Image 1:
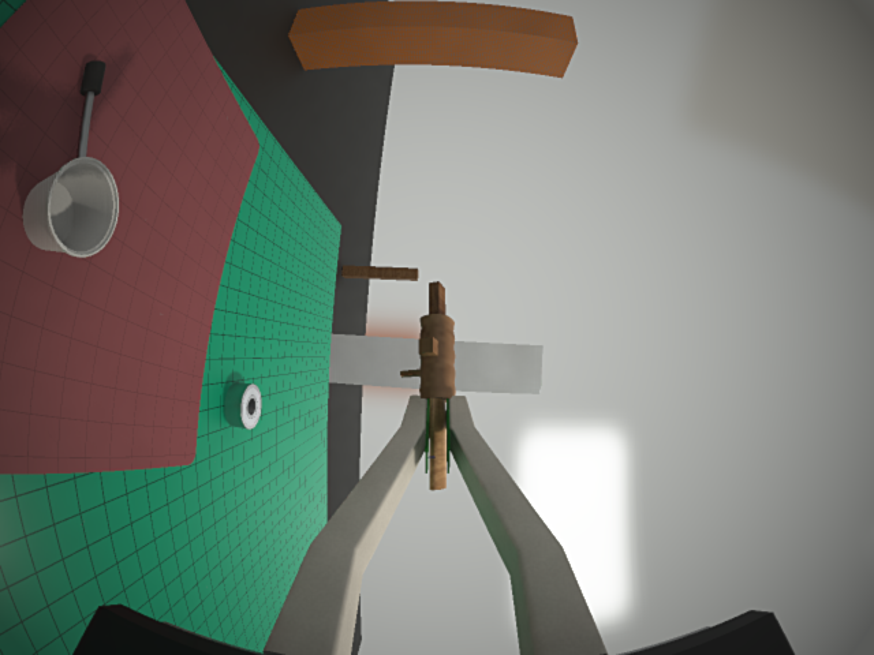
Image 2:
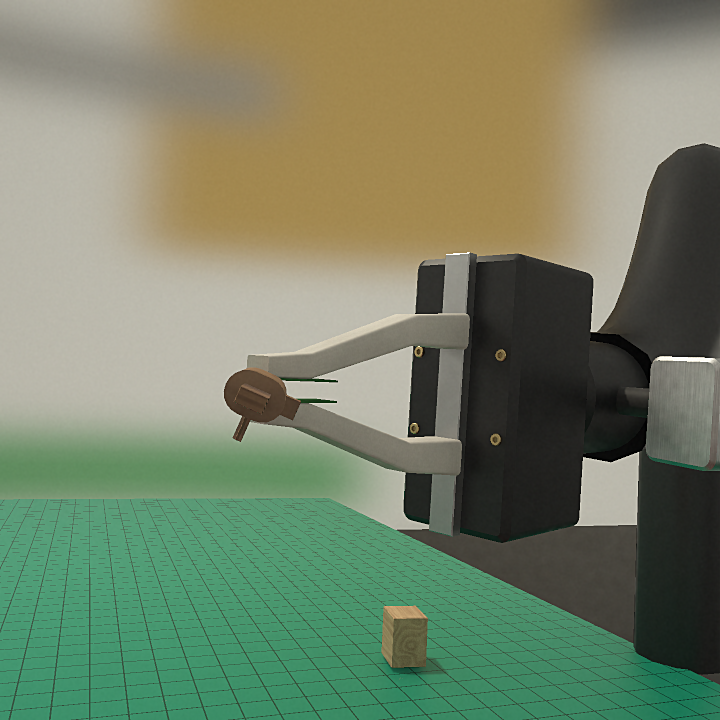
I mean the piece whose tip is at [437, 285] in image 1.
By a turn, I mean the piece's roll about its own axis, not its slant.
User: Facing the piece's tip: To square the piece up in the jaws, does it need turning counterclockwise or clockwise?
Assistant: Counterclockwise
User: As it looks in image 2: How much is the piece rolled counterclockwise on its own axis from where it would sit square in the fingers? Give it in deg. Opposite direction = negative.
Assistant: -20
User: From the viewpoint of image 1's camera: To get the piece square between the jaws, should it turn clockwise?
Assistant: Yes
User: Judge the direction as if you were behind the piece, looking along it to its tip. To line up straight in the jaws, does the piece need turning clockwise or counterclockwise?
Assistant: Clockwise
